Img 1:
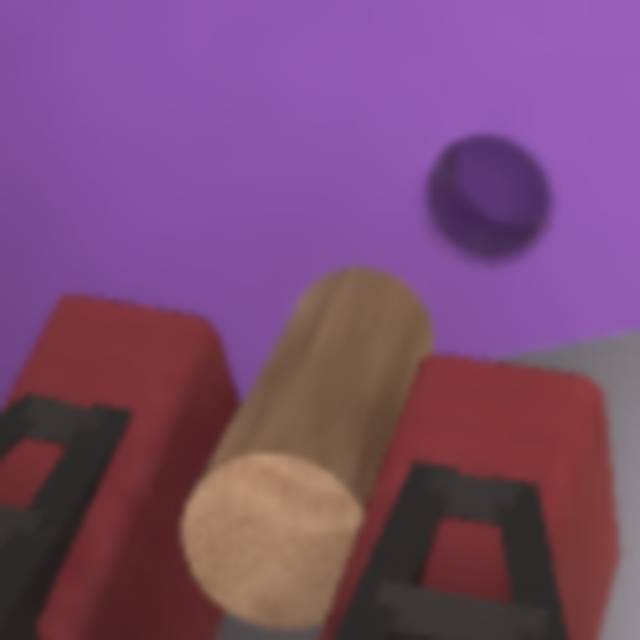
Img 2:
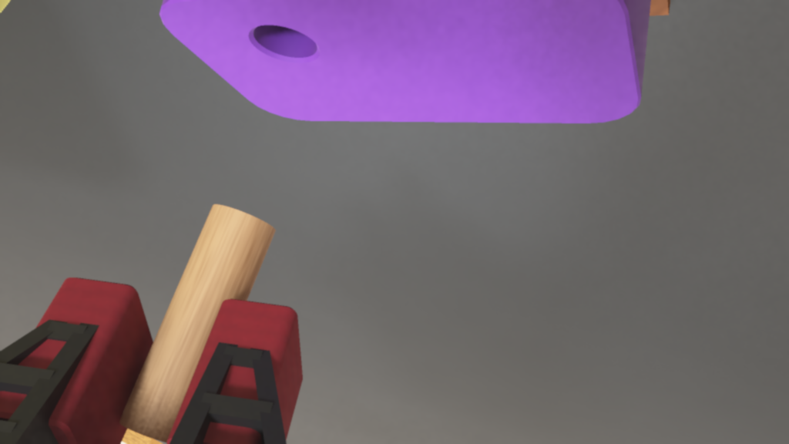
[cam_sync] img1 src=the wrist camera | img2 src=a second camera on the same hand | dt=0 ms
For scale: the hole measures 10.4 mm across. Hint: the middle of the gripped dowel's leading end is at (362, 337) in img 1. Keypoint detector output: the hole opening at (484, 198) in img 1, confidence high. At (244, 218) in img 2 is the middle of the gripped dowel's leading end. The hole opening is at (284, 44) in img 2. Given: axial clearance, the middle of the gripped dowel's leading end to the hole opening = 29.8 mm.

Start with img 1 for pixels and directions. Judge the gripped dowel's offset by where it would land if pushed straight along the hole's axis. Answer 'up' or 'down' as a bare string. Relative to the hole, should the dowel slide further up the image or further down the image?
up
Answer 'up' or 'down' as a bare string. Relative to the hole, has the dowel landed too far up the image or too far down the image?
down
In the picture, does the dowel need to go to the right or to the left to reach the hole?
It needs to go to the right.
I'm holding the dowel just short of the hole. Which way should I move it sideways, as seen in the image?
Right.
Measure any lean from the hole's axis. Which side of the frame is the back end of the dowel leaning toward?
Right
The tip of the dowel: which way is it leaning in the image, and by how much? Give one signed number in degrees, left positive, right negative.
10°
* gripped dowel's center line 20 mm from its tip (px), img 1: (314, 450)
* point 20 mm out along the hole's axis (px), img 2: (256, 160)
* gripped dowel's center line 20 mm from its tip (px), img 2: (190, 347)
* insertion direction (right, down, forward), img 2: [0.18, -0.95, 0.27]
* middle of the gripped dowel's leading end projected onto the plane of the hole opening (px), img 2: (288, 40)
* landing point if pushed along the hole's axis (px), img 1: (473, 216)
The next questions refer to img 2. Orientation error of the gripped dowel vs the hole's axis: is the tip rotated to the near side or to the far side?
near side
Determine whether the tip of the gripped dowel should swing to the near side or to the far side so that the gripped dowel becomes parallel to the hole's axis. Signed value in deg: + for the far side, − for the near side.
4
